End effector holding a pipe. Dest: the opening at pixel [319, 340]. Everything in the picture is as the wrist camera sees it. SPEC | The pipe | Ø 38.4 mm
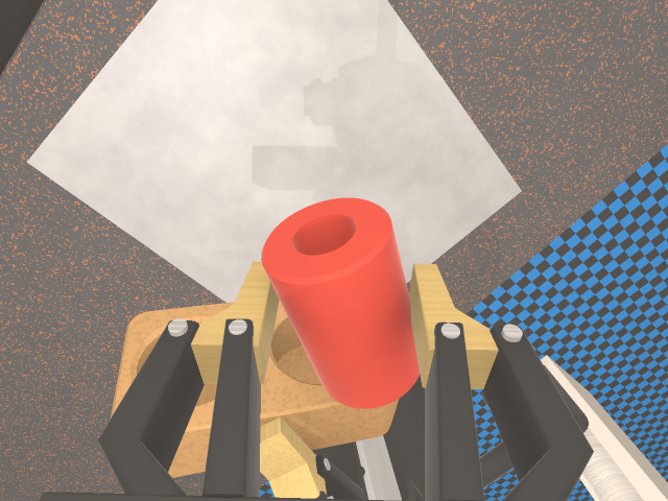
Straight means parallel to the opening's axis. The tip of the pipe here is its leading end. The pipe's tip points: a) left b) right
b

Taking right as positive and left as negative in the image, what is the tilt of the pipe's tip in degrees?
20°

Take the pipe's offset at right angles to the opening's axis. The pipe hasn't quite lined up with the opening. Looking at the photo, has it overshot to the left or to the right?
It has overshot to the right.

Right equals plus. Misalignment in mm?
20.7 mm

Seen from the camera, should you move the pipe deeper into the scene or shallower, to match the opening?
Deeper

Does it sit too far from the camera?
No.
